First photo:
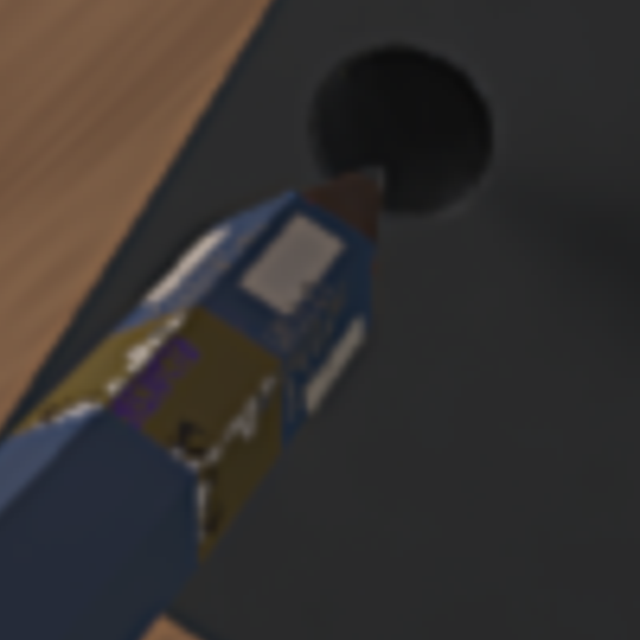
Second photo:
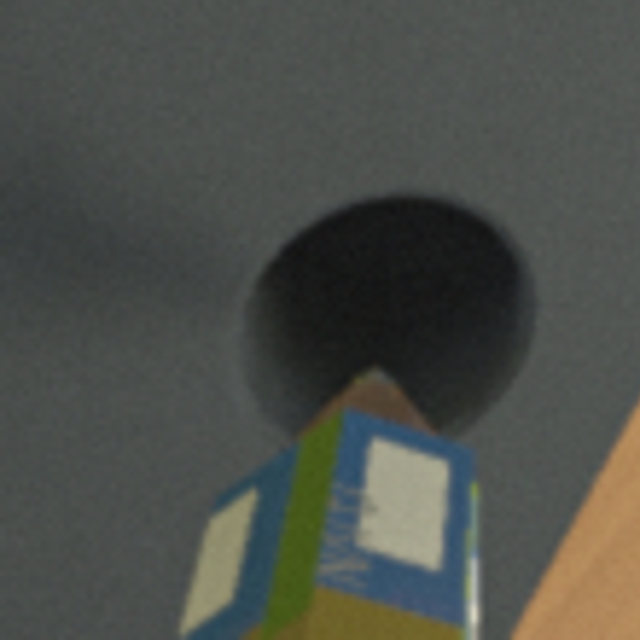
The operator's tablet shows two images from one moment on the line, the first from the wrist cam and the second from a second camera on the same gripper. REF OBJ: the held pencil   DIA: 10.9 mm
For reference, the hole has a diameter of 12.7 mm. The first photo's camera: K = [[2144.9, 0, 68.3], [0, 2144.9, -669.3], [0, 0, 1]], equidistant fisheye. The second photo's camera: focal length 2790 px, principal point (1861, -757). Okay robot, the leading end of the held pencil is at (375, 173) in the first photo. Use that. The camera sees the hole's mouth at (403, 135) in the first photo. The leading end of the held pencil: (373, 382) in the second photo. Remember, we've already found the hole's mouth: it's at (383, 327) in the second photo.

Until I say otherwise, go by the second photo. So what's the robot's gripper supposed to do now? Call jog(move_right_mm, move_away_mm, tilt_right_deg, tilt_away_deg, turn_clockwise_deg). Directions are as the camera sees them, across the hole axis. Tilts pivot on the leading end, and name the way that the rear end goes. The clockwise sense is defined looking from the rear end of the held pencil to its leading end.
jog(0.1, 0.0, 0, 0, 0)
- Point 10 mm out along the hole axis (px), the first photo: (363, 186)
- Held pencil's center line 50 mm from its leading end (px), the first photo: (75, 534)
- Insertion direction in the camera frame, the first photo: [0.40, 0.01, 0.92]
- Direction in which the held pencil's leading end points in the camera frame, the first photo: [0.40, 0.01, 0.92]
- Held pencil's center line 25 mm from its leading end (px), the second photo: (336, 619)
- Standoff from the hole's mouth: 7 mm
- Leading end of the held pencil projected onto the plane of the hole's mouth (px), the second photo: (381, 326)
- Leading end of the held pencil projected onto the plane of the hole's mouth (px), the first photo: (404, 136)
